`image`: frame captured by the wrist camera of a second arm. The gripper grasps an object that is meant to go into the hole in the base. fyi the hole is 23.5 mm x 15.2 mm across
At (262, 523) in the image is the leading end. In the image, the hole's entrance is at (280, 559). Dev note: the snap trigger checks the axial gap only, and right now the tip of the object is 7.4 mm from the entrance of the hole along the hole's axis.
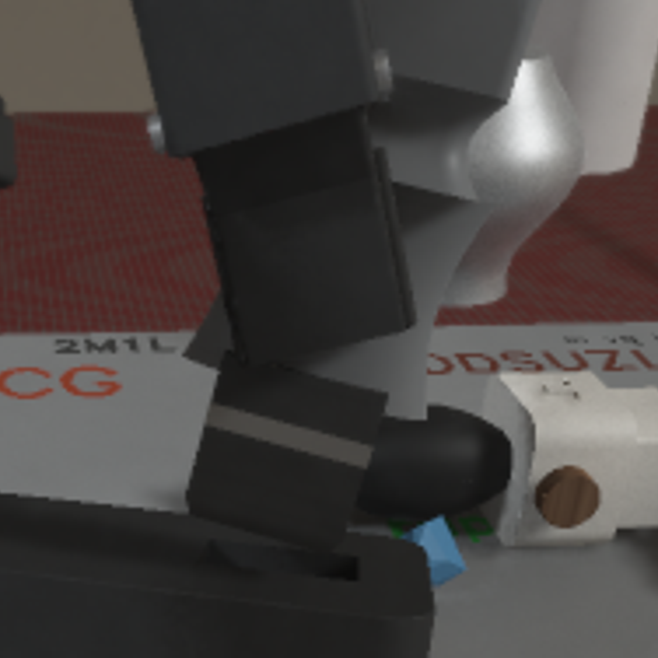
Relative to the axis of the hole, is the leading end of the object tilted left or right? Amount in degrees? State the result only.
10° left
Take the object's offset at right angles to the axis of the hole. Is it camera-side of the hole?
Yes.
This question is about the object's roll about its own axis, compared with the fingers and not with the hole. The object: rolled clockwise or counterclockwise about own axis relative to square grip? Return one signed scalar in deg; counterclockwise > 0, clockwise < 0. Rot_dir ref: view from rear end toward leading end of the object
0
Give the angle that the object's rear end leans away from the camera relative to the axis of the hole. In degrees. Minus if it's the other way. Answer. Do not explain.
-3
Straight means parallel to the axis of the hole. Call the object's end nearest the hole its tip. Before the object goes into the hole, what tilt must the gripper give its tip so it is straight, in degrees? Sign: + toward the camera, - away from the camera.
+3°
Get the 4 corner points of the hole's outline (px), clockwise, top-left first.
(209, 539), (359, 556), (358, 581), (197, 562)
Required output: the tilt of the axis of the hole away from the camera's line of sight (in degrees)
76
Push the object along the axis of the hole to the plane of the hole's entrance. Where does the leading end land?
(257, 572)
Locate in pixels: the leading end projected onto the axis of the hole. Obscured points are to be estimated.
(285, 512)
